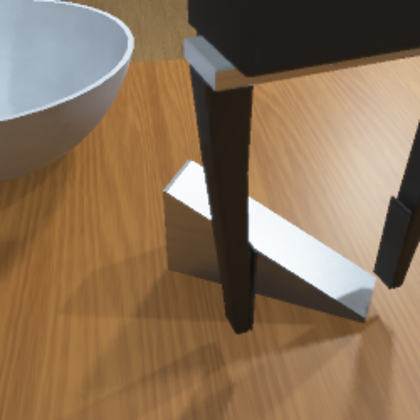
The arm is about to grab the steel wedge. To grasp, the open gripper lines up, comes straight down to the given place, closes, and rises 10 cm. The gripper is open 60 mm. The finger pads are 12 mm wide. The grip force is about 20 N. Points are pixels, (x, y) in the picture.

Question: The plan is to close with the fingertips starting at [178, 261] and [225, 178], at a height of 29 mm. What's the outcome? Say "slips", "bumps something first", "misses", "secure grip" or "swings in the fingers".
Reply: secure grip
